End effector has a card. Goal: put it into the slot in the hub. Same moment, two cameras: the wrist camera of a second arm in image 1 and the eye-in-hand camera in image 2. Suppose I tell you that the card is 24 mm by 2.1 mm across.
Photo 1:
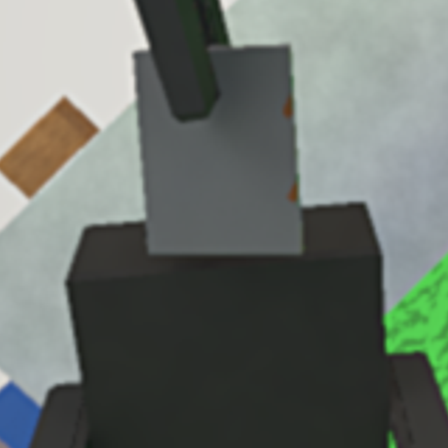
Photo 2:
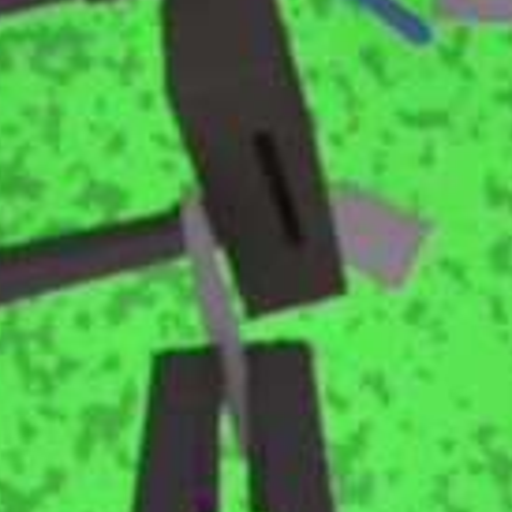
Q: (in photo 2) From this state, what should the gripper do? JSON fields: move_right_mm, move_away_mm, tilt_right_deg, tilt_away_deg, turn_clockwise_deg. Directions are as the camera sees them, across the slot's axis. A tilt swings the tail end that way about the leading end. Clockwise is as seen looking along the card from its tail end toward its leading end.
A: {"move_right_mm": 14.4, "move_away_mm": -4.3, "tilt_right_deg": -9, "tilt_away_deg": 1, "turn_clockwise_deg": -11}
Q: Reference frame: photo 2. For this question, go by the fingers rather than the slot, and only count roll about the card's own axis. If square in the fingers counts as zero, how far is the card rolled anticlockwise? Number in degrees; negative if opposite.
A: 0
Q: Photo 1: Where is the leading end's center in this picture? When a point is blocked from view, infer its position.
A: (225, 252)
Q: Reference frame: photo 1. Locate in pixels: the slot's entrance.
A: (217, 226)
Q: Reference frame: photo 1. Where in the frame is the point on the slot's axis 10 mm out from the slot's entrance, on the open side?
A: (212, 173)
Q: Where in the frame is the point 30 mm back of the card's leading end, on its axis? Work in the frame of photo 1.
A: (211, 60)
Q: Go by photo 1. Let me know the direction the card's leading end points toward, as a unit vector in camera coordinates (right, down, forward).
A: [0.06, 0.99, 0.14]
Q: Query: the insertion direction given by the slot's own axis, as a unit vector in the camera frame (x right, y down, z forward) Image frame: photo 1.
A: [0.07, 0.95, 0.30]
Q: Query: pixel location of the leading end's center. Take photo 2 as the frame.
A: (193, 240)
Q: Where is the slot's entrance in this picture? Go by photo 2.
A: (280, 193)
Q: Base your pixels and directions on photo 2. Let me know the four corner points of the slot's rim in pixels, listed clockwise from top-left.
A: (251, 136), (270, 131), (306, 246), (289, 250)
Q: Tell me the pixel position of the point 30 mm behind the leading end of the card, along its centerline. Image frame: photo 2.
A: (238, 390)
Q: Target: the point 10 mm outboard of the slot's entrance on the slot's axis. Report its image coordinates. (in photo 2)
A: (287, 238)
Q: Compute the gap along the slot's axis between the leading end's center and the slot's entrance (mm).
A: 3.4 mm
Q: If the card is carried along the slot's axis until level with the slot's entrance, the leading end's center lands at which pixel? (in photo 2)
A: (192, 225)
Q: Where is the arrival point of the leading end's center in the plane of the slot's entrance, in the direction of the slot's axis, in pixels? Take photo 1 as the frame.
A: (227, 271)
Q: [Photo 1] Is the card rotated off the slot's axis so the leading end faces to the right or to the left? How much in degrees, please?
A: Left, 2 deg
